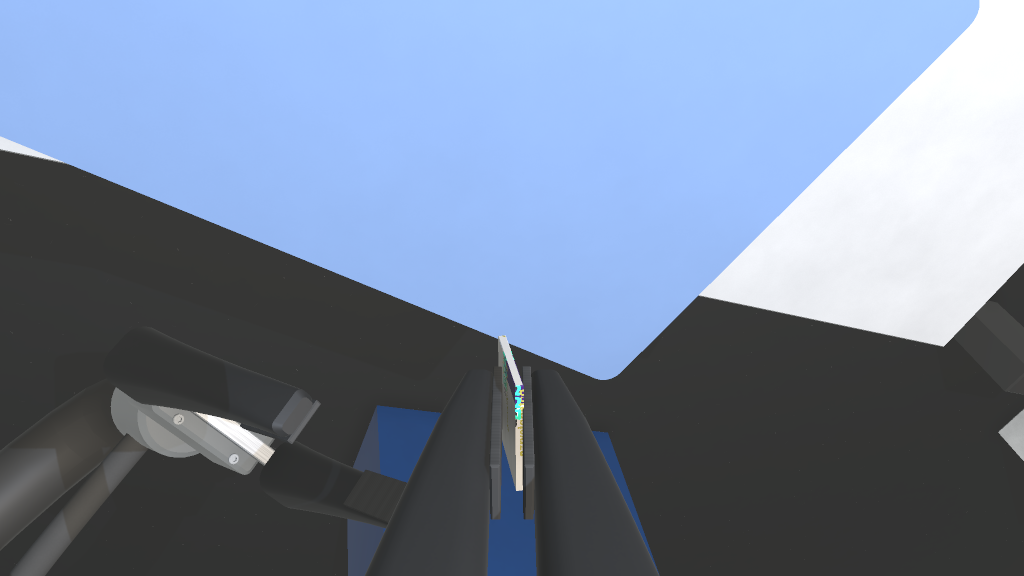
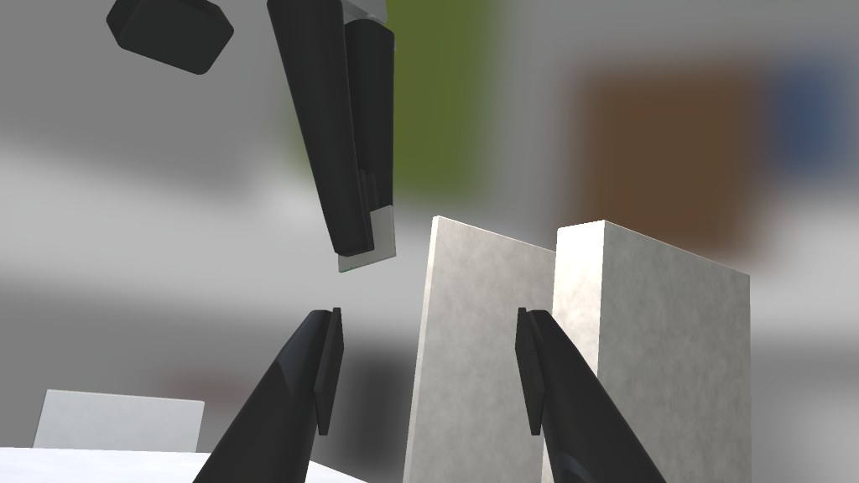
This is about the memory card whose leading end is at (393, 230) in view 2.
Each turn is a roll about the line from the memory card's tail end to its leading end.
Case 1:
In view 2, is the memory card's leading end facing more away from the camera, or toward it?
Toward
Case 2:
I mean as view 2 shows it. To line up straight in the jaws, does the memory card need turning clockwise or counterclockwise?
Counterclockwise
